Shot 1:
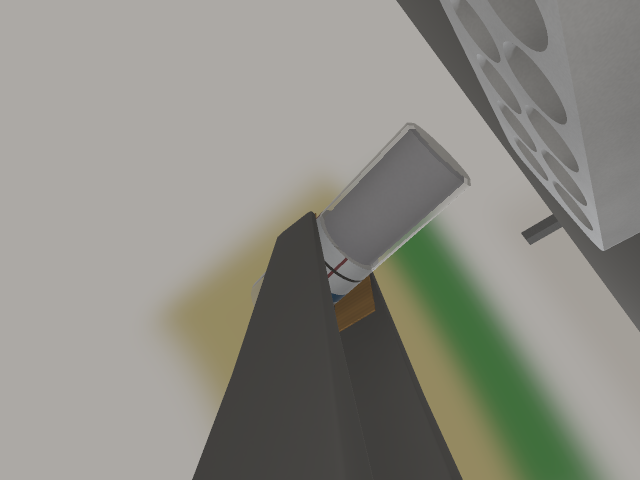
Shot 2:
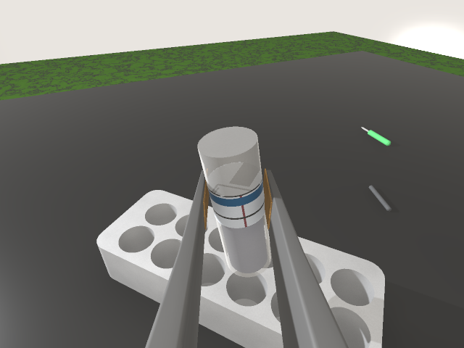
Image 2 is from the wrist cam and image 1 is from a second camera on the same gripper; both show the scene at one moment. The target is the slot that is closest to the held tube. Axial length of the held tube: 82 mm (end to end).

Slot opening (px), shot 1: [533, 83]
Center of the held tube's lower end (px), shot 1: [441, 151]
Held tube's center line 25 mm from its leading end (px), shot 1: [382, 207]
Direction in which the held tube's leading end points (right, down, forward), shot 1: [0.63, -0.64, -0.45]
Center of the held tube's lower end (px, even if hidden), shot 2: [248, 258]
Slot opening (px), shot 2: [246, 286]
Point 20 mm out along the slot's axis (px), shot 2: [248, 267]
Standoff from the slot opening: 29 mm
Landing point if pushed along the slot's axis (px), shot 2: [246, 286]
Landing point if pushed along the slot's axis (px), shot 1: [533, 83]
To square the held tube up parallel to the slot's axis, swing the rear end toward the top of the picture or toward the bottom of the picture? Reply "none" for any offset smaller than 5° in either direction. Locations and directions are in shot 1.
Up
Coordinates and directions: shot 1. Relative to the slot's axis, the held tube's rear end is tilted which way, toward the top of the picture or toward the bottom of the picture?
Down
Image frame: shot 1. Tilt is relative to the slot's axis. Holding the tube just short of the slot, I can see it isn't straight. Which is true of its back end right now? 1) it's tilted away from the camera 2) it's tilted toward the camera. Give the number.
1
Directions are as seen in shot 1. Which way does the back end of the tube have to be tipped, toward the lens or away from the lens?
Toward the lens
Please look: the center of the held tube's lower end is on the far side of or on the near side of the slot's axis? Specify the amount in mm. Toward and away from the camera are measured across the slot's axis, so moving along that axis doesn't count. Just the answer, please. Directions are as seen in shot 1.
0 mm
